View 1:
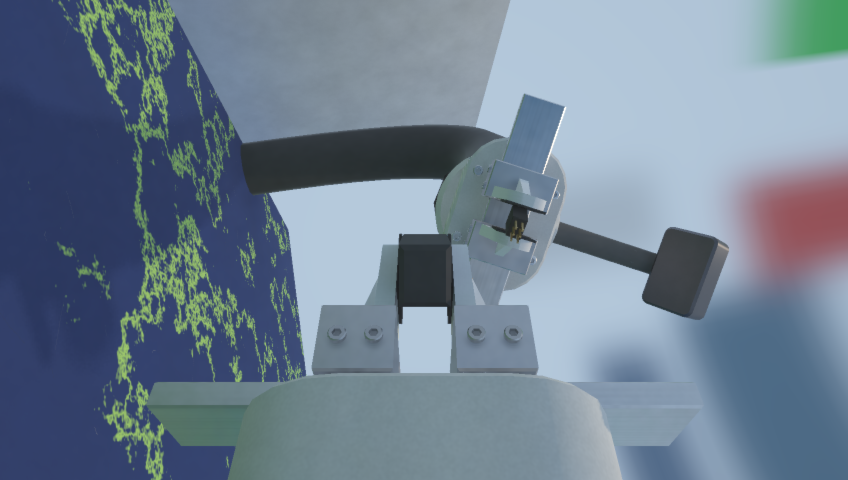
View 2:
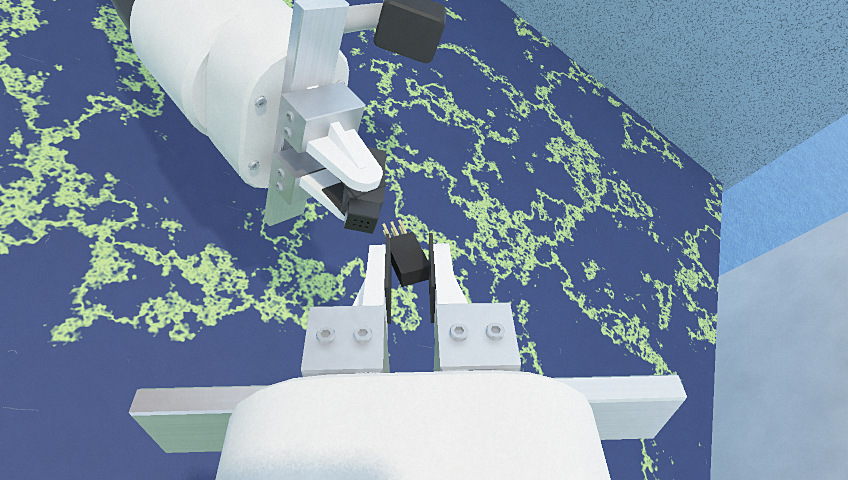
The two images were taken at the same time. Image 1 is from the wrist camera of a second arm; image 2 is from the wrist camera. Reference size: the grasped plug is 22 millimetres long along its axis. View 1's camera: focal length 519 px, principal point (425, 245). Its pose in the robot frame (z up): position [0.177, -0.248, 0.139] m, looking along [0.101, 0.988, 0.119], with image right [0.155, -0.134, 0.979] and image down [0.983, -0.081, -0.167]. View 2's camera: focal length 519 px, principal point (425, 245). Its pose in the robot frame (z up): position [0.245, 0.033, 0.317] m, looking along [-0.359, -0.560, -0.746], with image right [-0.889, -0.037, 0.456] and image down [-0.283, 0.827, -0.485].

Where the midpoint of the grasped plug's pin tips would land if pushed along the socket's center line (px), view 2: (393, 161)
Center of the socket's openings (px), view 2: (361, 224)
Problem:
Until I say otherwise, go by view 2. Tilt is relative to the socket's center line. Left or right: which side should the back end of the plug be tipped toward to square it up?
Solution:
Left
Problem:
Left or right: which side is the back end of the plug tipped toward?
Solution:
Right
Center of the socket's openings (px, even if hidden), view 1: (425, 255)
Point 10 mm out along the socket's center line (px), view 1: (425, 251)
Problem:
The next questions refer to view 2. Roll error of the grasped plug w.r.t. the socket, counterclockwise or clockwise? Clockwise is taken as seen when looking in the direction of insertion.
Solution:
Counterclockwise
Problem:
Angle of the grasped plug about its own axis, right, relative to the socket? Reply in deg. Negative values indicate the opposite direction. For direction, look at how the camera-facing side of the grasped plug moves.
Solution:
-18
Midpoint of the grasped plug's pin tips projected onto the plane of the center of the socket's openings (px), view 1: (533, 243)
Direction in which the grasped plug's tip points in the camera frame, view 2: [-0.35, -0.67, 0.65]
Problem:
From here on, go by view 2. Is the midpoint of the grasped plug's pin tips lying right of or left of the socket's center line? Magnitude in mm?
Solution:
10.5 mm right
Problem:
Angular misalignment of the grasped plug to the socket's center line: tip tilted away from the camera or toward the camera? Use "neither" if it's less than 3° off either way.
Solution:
Away
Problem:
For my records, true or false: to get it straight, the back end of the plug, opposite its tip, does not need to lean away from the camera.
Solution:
False
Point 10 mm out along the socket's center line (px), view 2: (359, 243)
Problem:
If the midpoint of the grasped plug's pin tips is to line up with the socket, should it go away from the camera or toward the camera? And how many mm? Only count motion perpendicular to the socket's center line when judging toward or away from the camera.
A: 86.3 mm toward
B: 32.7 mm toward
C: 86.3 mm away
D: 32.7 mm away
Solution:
D
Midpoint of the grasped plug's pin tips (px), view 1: (516, 235)
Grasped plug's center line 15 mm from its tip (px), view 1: (516, 221)
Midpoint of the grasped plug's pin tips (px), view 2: (391, 225)
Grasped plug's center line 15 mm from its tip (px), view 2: (407, 259)
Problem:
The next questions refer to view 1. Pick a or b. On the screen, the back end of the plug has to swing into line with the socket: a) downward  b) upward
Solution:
a
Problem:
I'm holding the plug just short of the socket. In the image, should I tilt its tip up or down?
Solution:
Up
